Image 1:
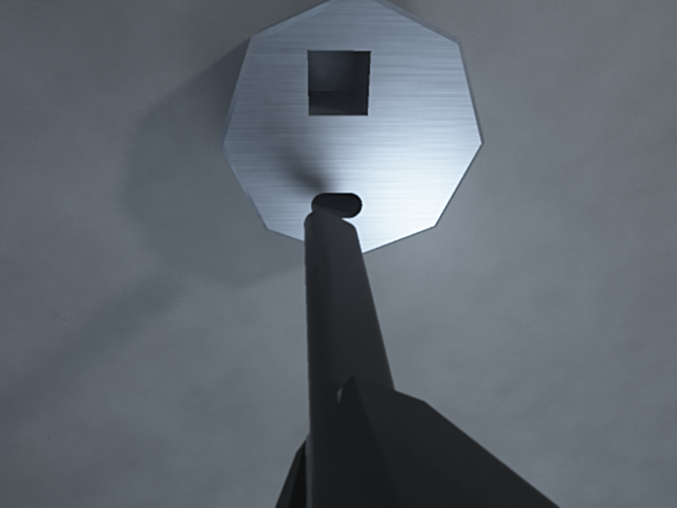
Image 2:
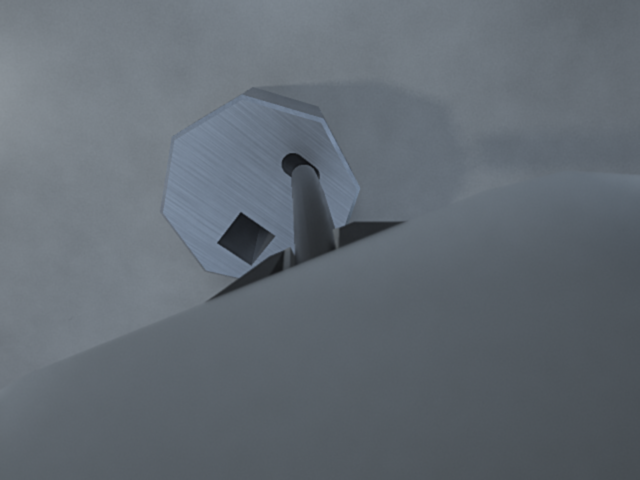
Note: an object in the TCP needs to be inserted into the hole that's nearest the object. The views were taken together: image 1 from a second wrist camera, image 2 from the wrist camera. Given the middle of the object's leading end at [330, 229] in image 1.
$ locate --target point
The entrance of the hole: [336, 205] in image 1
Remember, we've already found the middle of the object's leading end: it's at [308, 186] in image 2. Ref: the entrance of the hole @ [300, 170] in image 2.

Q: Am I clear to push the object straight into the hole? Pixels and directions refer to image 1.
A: No. Swing the object's rear end 2° towards the camera, pivoting on its tip. Turn it 28° counterclockwise, as seen from its rear end. Shift the object 3.3 mm right. Then guide it straight in.
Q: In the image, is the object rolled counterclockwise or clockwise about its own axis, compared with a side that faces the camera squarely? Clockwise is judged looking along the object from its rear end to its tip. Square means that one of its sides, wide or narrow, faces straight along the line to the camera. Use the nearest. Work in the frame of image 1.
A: clockwise
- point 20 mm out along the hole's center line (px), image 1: [341, 230]
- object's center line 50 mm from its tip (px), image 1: [345, 333]
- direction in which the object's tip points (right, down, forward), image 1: [-0.08, -0.51, 0.85]
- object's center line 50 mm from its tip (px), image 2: [316, 231]
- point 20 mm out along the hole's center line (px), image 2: [301, 183]
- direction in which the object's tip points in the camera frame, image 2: [-0.07, -0.37, 0.93]
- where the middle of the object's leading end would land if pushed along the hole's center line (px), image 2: [307, 174]
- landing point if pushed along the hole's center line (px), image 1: [327, 206]
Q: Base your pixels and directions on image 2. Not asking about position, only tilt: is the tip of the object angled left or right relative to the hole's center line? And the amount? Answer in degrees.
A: left, 1°
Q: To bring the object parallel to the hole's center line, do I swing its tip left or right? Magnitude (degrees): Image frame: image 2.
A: right, 1°
